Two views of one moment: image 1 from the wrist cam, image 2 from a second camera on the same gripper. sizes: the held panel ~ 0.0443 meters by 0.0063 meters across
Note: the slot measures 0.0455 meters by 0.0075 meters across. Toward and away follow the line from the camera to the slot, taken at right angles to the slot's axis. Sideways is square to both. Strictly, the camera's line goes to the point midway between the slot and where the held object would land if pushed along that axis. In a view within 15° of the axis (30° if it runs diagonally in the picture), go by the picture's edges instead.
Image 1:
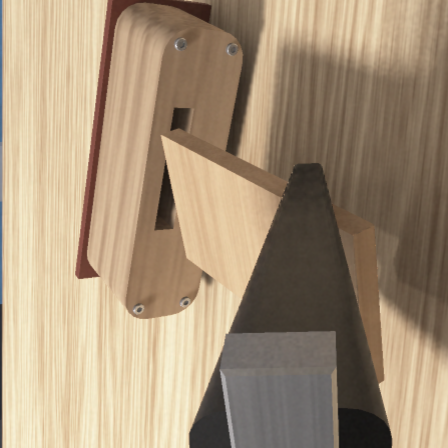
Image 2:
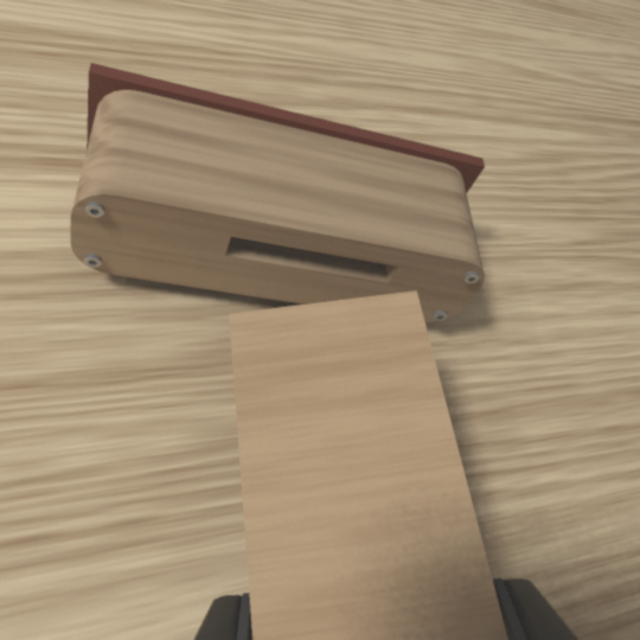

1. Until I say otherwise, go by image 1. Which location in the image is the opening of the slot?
(173, 170)
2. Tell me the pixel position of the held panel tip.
(182, 195)
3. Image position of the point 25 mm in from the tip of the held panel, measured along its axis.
(223, 220)
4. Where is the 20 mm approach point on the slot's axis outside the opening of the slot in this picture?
(201, 193)
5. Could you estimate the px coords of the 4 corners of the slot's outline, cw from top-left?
(174, 107), (194, 108), (173, 228), (154, 230)
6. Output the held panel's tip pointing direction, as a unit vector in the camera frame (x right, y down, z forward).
[-0.60, -0.32, 0.73]
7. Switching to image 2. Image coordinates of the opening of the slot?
(313, 261)
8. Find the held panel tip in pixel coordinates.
(324, 308)
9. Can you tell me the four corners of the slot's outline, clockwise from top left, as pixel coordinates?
(230, 236), (398, 266), (387, 282), (225, 255)
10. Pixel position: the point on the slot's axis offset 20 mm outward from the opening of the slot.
(316, 324)
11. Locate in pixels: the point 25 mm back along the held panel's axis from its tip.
(340, 404)
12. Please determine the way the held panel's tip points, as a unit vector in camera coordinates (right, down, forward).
[-0.15, -0.84, 0.52]
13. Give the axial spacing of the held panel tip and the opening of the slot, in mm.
20.1
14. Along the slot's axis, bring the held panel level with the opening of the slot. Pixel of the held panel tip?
(321, 244)
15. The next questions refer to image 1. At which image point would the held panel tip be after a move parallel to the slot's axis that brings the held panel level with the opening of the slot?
(155, 171)
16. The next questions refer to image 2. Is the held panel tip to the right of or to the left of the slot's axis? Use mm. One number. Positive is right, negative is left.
2.0
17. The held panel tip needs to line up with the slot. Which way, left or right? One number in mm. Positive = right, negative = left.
-2.0
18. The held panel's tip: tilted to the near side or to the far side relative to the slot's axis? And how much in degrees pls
2 deg to the near side
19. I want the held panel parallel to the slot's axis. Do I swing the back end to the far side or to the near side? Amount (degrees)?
2 deg to the near side
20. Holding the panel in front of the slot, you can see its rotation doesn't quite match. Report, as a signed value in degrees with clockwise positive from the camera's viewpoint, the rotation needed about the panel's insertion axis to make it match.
+19 degrees
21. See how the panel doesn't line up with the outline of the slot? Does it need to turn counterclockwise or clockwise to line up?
clockwise
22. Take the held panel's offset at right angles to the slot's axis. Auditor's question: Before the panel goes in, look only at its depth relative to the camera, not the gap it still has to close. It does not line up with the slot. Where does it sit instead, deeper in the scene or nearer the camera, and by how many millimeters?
Nearer the camera, 6.6 mm
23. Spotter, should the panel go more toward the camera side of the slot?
No
